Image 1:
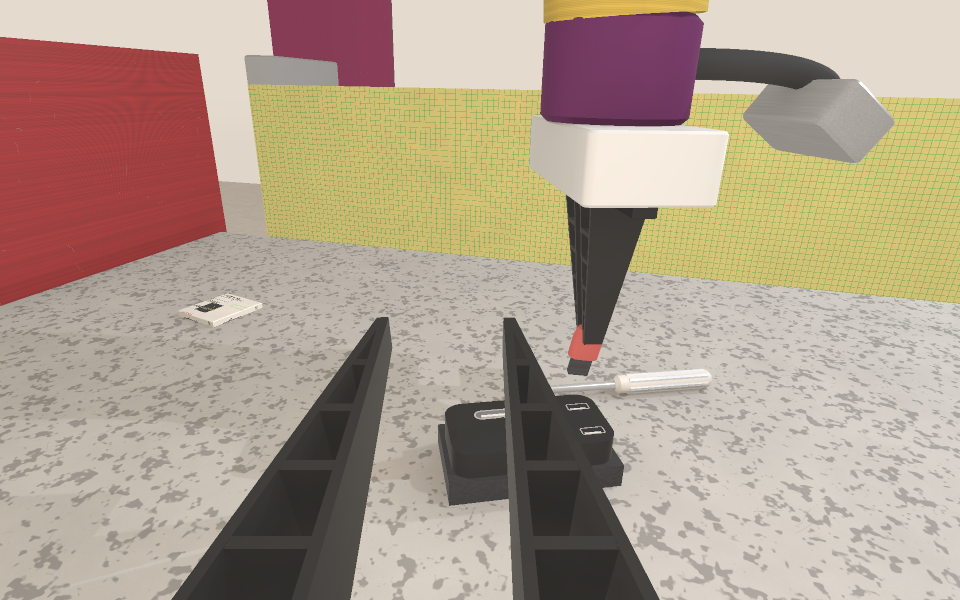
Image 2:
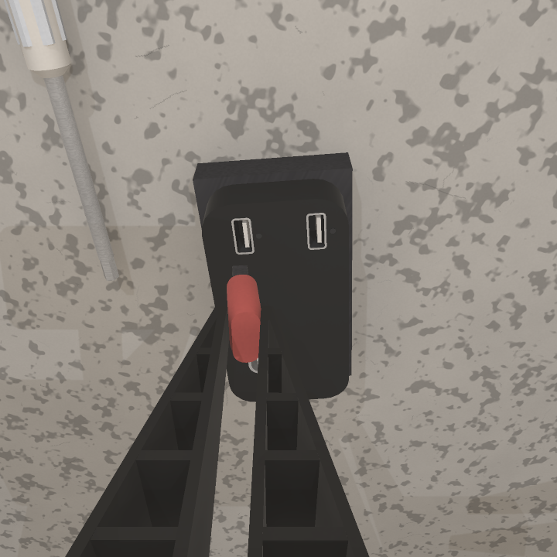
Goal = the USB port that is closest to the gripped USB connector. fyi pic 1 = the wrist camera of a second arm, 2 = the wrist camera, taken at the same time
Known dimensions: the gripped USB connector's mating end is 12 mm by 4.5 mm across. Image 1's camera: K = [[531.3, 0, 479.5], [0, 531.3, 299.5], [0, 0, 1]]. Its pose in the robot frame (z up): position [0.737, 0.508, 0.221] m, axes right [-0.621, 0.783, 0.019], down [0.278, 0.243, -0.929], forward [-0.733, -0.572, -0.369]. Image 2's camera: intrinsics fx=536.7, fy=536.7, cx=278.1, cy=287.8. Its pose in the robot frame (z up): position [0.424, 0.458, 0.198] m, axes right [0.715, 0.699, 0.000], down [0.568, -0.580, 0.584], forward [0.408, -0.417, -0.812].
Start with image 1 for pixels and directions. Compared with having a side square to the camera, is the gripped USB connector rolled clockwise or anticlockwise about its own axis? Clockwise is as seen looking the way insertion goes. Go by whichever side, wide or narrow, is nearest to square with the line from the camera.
anticlockwise
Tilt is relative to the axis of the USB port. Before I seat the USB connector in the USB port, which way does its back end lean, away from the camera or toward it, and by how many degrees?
Toward the camera, by 3 degrees.
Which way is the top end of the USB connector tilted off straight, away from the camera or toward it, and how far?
Toward the camera, 3 degrees
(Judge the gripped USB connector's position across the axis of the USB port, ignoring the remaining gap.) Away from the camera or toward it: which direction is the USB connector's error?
Toward the camera.
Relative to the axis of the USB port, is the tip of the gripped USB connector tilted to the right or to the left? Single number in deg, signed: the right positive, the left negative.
-10
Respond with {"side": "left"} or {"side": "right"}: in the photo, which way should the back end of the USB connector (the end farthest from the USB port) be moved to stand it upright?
{"side": "left"}
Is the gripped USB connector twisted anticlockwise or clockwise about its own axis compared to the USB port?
clockwise
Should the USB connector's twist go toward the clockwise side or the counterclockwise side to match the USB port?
counterclockwise
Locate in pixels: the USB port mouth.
[577, 406]
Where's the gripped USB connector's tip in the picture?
[576, 373]
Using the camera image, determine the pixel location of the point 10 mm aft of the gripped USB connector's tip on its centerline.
[581, 359]
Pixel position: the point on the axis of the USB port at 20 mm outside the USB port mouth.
[580, 378]
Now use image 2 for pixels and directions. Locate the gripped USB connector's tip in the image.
[240, 283]
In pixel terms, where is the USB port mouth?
[243, 236]
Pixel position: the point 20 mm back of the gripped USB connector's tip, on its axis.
[244, 315]
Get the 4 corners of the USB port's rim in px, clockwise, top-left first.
[233, 220], [248, 219], [252, 251], [237, 252]
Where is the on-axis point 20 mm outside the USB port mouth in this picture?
[239, 269]
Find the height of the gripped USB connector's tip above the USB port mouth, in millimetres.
23.6 mm
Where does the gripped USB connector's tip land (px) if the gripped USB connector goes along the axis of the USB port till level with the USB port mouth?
[244, 243]
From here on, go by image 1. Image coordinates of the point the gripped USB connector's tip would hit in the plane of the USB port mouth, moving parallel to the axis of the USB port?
[573, 407]
